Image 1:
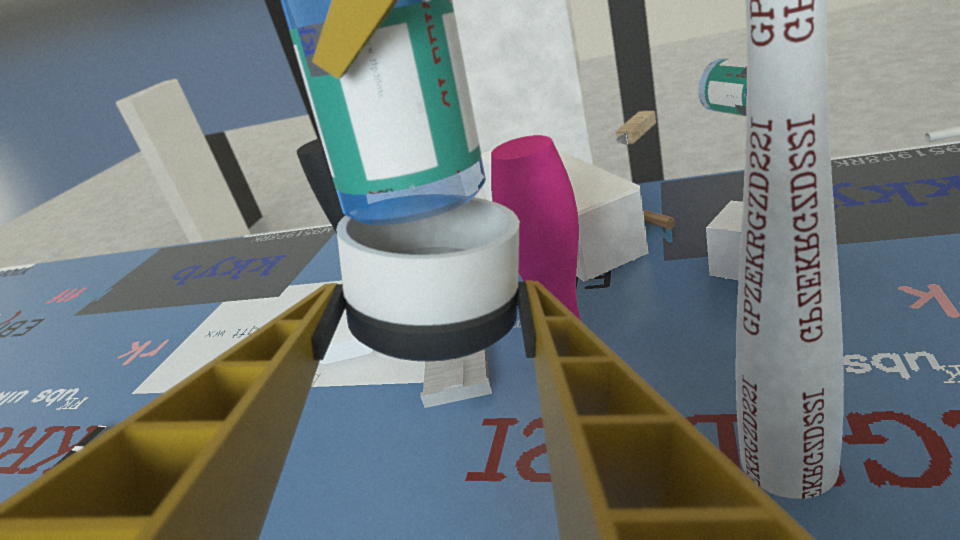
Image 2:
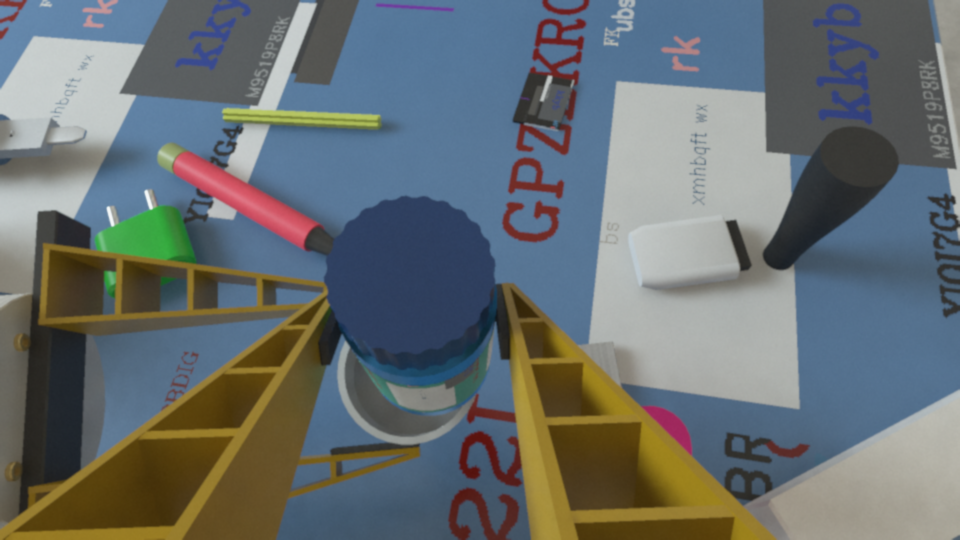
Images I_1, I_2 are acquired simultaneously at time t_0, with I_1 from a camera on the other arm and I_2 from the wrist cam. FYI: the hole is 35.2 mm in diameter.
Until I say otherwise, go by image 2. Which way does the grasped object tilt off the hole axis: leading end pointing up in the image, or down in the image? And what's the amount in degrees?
10 degrees down

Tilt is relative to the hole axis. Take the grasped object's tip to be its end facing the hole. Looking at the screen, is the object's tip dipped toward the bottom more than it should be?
Yes

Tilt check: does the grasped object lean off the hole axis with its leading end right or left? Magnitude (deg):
0 degrees

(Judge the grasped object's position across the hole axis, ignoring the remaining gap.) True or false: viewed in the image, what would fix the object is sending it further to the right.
False

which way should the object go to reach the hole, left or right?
left

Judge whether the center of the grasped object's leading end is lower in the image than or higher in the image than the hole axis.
Higher

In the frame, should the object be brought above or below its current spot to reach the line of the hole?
Below

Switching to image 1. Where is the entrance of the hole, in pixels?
[428, 222]

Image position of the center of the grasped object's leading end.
[416, 200]

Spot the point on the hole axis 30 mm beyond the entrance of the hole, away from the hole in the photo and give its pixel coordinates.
[422, 77]

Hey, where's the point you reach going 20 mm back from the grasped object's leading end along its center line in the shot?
[394, 111]

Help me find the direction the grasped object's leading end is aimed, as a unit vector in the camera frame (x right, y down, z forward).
[0.19, 0.90, 0.40]

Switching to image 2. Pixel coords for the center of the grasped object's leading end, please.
[430, 356]

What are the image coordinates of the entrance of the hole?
[408, 370]

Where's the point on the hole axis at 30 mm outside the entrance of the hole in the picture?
[394, 364]

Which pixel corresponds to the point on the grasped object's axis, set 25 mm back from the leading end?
[424, 329]

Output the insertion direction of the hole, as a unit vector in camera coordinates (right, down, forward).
[-0.01, 0.21, 0.98]

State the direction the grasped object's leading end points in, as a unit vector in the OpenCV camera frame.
[-0.01, 0.38, 0.92]

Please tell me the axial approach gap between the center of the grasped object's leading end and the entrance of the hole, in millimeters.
2.7

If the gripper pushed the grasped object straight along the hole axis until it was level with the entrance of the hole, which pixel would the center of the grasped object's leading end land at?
[431, 357]

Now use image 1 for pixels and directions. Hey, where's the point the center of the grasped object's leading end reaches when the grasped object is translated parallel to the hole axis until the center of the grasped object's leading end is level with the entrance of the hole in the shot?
[416, 212]

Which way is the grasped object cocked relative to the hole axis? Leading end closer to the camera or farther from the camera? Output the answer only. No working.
Closer

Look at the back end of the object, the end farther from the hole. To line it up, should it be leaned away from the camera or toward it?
Toward it
